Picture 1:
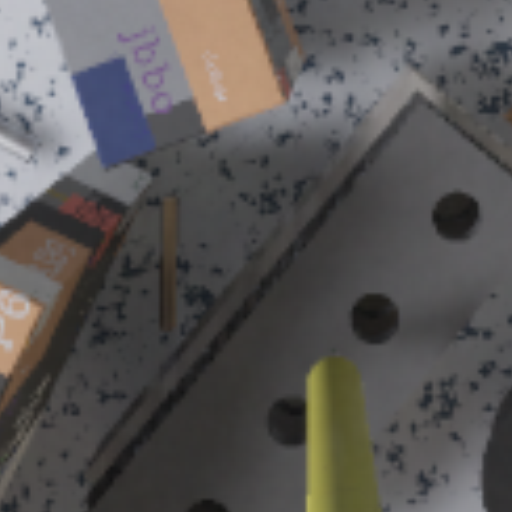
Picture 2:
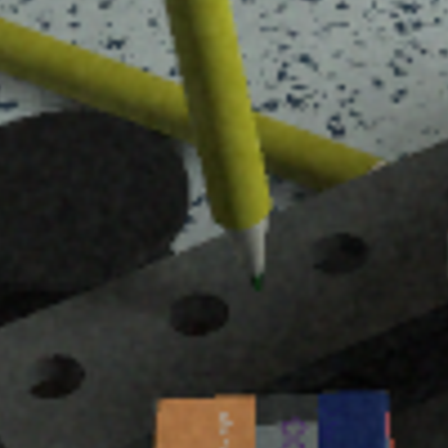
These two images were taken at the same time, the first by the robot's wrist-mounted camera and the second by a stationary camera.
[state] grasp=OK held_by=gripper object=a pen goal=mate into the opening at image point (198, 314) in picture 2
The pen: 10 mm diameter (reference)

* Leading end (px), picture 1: x=332, y=352
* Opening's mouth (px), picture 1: x=374, y=318
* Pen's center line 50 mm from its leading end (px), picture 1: x=339, y=445
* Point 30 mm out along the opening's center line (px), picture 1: x=378, y=377
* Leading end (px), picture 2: x=258, y=289
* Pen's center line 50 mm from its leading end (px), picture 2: x=212, y=76
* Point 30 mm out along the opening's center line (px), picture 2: x=181, y=180
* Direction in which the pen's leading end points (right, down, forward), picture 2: [0.09, 0.70, 0.71]
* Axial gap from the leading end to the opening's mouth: 3 mm
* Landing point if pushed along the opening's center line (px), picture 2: x=259, y=301
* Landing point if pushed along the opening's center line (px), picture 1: x=332, y=347
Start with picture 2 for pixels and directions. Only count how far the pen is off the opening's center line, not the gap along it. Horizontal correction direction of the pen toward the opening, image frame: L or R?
L
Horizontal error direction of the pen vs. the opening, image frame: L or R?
R
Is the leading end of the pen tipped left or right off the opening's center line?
Right
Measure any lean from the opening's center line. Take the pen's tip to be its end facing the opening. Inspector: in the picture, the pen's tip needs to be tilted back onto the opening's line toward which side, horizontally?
Left
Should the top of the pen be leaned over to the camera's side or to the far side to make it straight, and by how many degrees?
To the far side, 4 degrees.
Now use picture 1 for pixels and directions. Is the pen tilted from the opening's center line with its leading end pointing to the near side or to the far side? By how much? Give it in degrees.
Far side, 5 degrees
